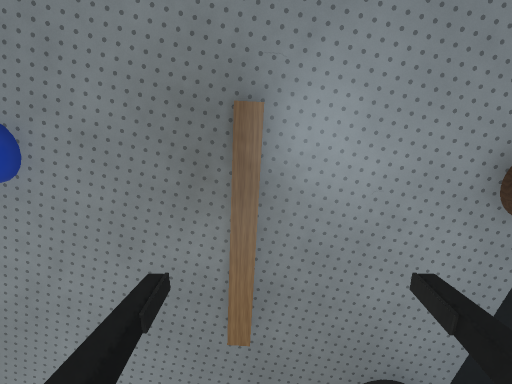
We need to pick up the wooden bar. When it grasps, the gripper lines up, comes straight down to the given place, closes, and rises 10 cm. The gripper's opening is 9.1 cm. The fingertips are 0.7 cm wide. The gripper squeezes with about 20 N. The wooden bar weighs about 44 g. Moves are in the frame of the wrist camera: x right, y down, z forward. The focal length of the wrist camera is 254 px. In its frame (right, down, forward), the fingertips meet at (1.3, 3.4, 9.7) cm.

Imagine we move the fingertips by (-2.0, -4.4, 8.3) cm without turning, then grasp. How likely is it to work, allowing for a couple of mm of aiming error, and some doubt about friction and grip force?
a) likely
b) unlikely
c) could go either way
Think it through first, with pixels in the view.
Open fingertips: (181, 177) and (310, 176)
Their height above the table: 2.3 cm
Way in: clear.
Between the pads: nothing. They close 0.5 cm short of it.
Answer: b
